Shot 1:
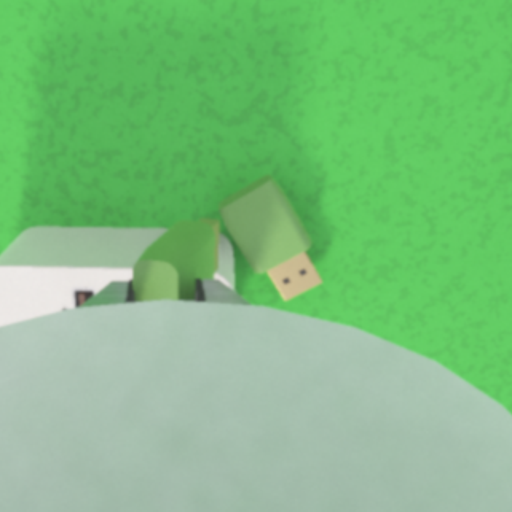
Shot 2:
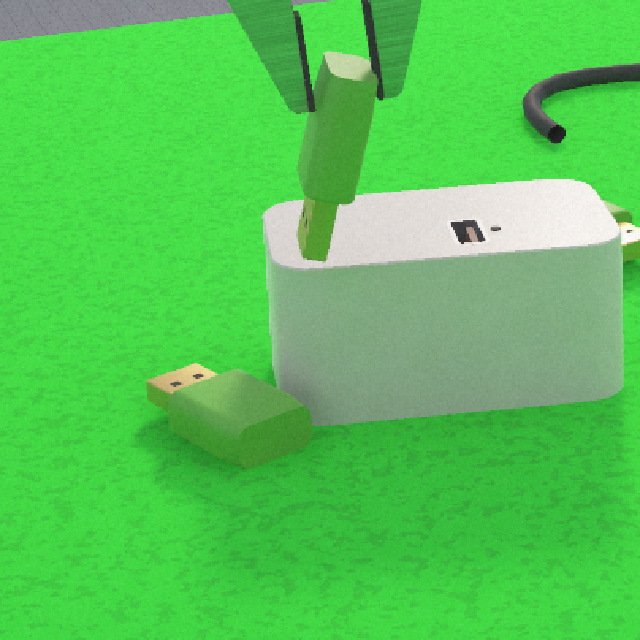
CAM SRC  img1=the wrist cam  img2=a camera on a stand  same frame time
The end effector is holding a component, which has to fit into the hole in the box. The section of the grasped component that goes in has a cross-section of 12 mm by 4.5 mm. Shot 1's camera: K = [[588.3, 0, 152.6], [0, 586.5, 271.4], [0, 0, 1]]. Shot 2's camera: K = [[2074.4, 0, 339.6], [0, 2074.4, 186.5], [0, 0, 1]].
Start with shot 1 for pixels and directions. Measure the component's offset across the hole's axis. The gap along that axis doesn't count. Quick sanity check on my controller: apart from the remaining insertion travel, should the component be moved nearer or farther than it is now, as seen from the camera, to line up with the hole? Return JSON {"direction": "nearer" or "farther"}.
{"direction": "farther"}

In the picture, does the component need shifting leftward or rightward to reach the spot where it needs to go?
It needs shifting leftward.

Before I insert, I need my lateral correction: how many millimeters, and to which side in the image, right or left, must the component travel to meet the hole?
23.8 mm, left

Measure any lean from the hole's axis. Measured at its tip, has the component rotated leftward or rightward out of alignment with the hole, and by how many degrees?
Rightward, 14.4°

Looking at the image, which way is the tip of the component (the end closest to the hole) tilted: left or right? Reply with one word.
right
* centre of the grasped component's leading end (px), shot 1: (209, 243)
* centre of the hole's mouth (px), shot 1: (85, 312)
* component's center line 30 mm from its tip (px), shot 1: (164, 294)
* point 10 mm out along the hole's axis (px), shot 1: (76, 330)
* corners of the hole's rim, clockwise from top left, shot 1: (73, 289), (93, 290), (96, 333), (77, 333)
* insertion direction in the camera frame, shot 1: [0.11, -0.38, 0.92]
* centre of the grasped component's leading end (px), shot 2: (310, 248)
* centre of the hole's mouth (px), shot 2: (467, 231)
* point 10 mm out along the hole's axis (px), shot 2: (466, 182)
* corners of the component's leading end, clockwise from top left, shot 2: (296, 235), (320, 239), (326, 262), (301, 258)
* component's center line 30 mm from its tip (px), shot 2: (345, 91)
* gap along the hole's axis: 0.76 cm
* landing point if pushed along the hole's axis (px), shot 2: (313, 288)
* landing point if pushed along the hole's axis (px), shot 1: (210, 233)
